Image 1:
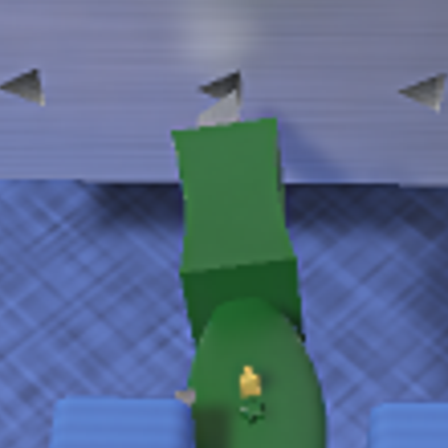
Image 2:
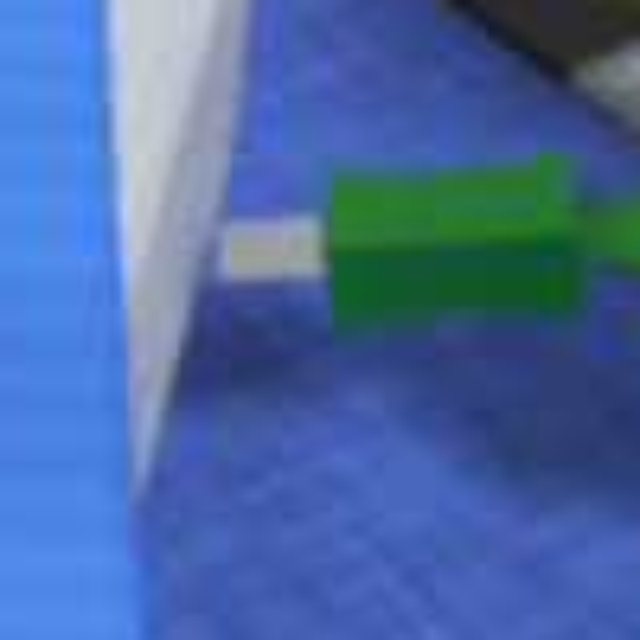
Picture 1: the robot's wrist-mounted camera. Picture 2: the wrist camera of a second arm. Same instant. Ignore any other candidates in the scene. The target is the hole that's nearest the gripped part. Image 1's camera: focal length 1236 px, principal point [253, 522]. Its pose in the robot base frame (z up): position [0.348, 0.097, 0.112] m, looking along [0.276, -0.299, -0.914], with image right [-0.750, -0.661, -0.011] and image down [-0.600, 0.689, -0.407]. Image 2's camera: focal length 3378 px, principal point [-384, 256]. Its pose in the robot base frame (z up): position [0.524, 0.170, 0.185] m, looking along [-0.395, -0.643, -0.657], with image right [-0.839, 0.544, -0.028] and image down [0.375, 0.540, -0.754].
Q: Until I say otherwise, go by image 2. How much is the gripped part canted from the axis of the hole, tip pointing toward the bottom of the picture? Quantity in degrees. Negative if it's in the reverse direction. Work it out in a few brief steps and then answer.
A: Tip at [219, 256]
20 mm back along its center line: [521, 236]
If it were straight, that would be at [518, 308]
The difference has a component of 70.7 px toward the top of the picture
At about 15.01 px/mm, that's 70.7 / 15.01 = 4.7 mm
Its tail end leans asin(4.7 / 20) = 14° that way, so its tip points toward the bottom of the picture
Answer: 14
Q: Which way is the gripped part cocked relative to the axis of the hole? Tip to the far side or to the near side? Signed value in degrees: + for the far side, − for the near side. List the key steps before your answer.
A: If it were straight, the gripped part would be seen about 86° from end-on
It's seen about 82° from end-on
Its tail end leans 86 - 82 = 4° to the near side, so its tip points to the far side
Answer: 4
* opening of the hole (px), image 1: [226, 89]
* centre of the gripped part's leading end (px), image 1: [224, 111]
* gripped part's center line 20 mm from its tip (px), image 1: [240, 274]
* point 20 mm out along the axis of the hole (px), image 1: [217, 290]
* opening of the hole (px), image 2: [186, 249]
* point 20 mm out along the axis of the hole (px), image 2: [483, 301]
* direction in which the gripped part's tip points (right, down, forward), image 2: [-0.95, 0.07, 0.31]
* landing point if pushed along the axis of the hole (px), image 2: [186, 250]
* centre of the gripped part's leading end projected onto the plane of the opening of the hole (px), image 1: [225, 90]
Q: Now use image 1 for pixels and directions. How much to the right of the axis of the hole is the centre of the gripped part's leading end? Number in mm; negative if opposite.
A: 0.0
